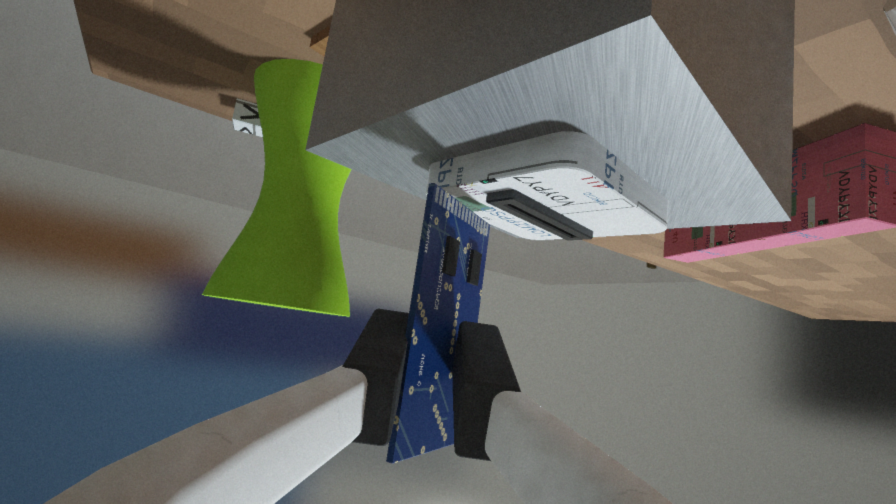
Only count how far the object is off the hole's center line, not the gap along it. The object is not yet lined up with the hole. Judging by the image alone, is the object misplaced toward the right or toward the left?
Toward the left
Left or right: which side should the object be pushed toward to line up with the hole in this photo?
right
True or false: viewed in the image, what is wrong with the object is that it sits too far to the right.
False
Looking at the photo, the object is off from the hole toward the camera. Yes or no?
Yes
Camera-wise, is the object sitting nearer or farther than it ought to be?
nearer
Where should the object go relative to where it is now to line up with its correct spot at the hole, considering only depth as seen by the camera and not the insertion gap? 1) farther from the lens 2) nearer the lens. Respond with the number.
1
